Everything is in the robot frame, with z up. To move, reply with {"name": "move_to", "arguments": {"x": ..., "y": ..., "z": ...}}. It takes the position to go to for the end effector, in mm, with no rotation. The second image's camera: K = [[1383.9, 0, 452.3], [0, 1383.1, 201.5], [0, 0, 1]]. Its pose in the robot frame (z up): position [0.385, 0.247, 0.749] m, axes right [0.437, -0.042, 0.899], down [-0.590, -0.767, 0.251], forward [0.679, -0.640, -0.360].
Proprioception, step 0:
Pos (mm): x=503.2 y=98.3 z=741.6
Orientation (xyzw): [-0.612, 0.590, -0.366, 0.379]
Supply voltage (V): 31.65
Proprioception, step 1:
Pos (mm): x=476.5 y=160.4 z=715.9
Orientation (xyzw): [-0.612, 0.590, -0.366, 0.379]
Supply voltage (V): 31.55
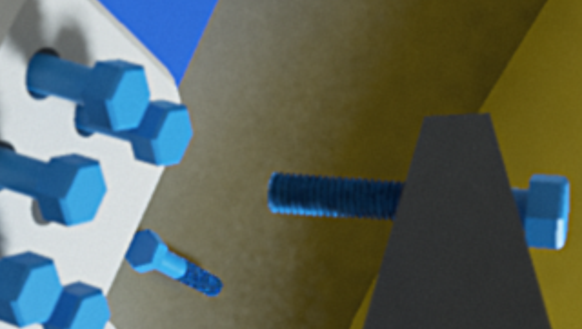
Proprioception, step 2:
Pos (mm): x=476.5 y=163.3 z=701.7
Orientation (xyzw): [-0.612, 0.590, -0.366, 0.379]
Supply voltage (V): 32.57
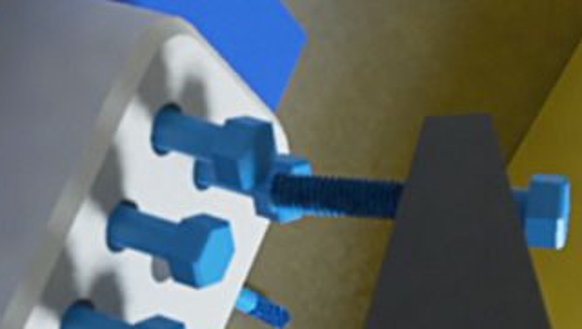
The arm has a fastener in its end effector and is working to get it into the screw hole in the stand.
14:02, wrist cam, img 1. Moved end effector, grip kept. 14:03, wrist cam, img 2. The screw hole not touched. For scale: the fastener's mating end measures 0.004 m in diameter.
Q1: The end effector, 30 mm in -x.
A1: {"name": "move_to", "arguments": {"x": 446.5, "y": 163.3, "z": 701.7}}

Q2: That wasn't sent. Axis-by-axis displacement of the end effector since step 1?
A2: x=0.0 y=2.9 z=-14.2
